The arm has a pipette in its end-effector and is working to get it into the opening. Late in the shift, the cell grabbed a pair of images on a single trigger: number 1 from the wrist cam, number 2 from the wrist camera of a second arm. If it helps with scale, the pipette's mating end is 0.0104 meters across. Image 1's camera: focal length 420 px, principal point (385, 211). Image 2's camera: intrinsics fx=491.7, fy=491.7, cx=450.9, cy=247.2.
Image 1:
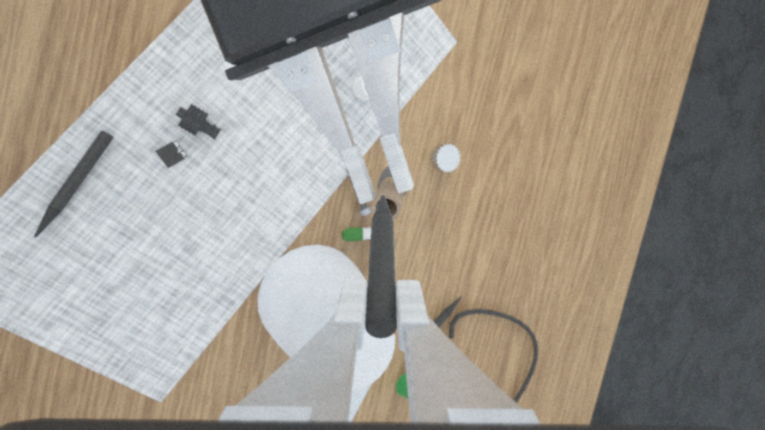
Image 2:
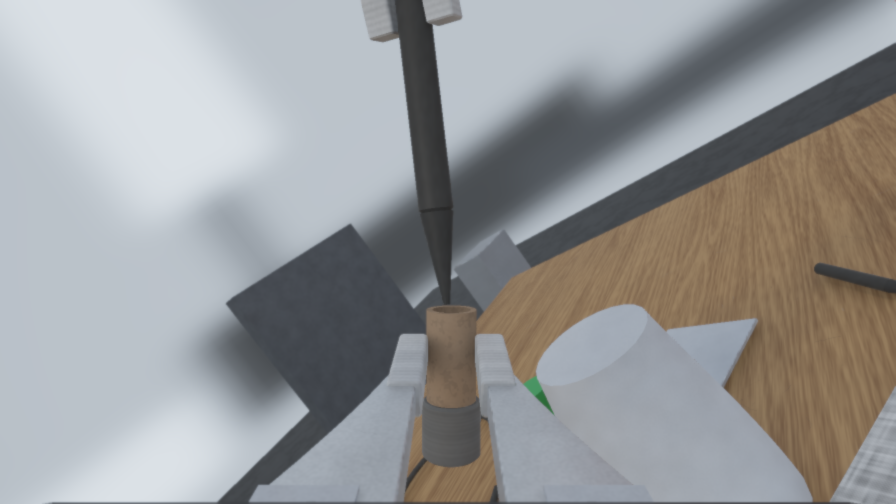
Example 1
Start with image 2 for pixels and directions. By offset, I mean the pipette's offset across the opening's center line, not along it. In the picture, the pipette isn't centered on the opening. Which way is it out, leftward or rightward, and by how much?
Leftward, 1.4 mm
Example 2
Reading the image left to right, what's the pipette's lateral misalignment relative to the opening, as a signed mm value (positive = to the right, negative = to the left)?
-1.4 mm
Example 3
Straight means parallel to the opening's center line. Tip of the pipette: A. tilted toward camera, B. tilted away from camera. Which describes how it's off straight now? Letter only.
A
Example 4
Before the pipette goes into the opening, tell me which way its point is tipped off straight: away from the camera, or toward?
Toward
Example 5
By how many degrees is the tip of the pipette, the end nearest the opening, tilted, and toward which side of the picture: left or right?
6° to the right
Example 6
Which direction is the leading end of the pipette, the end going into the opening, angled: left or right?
right
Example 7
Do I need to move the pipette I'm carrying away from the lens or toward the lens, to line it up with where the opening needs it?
I need to move it away from the lens.
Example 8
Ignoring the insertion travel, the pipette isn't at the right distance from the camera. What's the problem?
It's too close to the camera.
